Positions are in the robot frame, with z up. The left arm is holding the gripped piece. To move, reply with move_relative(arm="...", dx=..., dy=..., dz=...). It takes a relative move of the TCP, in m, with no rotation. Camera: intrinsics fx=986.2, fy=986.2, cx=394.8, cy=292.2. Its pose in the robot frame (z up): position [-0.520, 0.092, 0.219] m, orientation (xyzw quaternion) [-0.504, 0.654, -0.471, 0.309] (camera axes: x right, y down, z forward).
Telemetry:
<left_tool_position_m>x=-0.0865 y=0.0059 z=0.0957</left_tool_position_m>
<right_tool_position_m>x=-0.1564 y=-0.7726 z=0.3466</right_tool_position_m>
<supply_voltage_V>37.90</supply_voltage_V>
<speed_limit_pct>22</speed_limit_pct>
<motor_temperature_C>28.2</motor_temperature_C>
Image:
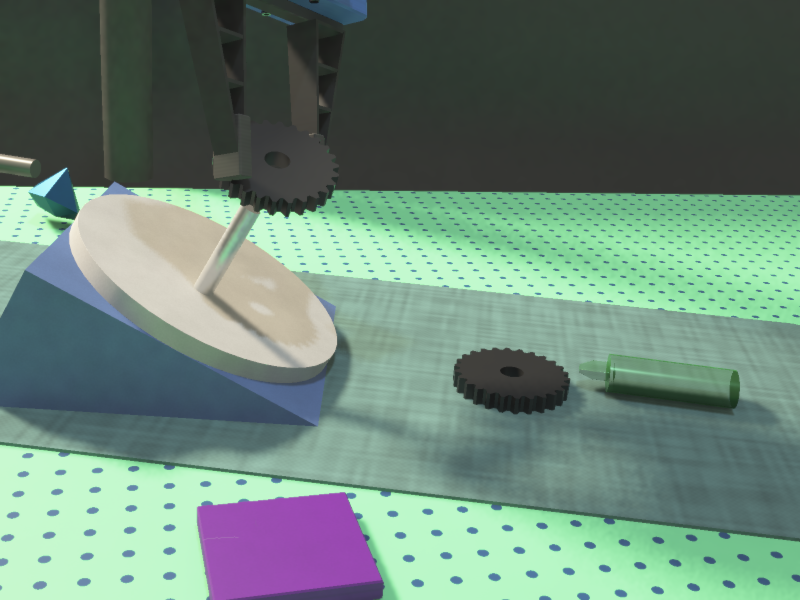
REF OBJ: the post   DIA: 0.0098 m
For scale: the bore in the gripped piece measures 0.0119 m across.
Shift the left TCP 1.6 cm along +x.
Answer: move_relative(arm="left", dx=0.0160, dy=0.0000, dz=0.0000)

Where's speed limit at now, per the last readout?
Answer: 22%
